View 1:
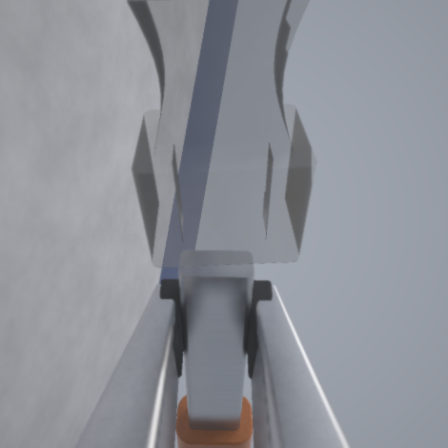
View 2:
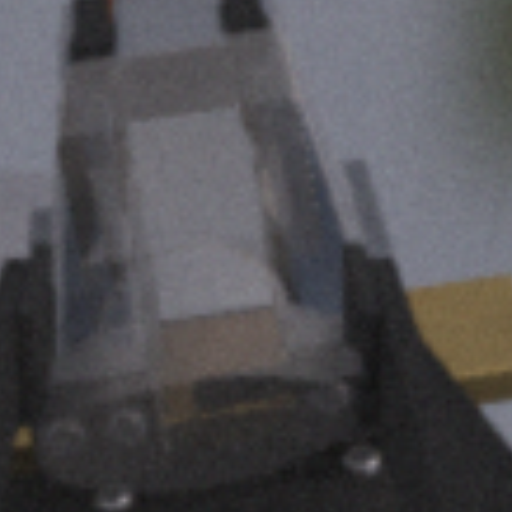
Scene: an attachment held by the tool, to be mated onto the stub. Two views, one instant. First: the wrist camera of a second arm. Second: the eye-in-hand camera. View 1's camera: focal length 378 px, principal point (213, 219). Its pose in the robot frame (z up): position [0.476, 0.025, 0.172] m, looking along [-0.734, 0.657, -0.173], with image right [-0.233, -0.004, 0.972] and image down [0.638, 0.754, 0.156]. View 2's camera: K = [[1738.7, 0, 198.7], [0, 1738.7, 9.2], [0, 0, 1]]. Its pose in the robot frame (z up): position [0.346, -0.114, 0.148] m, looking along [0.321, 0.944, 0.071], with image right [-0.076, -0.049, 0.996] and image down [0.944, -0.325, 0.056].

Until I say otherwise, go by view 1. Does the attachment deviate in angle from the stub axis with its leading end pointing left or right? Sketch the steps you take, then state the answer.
Leading end at (223, 228)
30 mm back along its center line: (220, 72)
If it were straight, that would be at (227, 63)
The difference has a component of 7.4 px left
At about 7.08 px/mm, that's 7.4 / 7.08 = 1.0 mm
Its tail end leans asin(1.0 / 30) = 2° that way, so its leading end points right
=> right

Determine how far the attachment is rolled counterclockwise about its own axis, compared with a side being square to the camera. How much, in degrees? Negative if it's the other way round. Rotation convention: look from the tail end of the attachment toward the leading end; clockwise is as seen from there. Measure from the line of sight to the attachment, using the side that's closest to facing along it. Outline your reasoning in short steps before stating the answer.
Across its leading end, its midline runs from (156, 231) to (291, 225)
Square to the camera, that would run from (156, 229) to (291, 226)
So it's rolled about 2° counterclockwise
=> 2

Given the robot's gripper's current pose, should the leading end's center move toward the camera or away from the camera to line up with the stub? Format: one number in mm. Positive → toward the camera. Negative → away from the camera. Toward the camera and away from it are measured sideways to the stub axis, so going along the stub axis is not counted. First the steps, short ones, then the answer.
View 1: leading end at (223, 228), stub at (216, 263)
View 2: leading end at (188, 115), stub at (174, 84)
Let g be the gap along the axis, d the offset away from view 1's camera, and s the offset to the right in view 1
s ≈ 1.3 mm
In view 1 it looks 6.6 mm out along the axis: 0.74 g + 0.67 d - 0.01 s = 6.6
In view 2 it looks 3.8 mm out along the axis: 0.27 g - 0.96 d - 0.07 s = 3.8
Solving: g = 10.0 mm, d = -1.2 mm
=> -1.2

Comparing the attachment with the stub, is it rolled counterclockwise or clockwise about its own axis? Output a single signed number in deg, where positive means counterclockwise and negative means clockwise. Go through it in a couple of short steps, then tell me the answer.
Across its leading end, its midline runs from (156, 231) to (291, 225)
Matched to the stub, that would run from (156, 229) to (291, 227)
So it's rolled about 2° counterclockwise
=> 2

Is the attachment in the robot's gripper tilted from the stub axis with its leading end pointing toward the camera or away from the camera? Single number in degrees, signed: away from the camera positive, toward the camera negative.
8

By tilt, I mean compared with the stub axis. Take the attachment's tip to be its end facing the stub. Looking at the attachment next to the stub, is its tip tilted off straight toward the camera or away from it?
Its tip is tilted off away from the camera.

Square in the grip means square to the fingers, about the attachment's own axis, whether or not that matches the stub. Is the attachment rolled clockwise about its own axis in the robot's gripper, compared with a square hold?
no
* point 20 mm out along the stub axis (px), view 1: (217, 179)
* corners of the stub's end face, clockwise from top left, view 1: (181, 249), (252, 250), (254, 277), (177, 276)
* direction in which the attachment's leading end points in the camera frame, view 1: [0.03, 0.73, 0.69]
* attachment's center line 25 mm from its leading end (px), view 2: (191, 217)
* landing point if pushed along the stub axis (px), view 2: (186, 91)
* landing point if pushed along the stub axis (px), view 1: (222, 266)

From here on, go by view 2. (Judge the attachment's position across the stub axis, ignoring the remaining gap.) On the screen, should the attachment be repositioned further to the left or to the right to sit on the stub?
It should be repositioned further to the left.
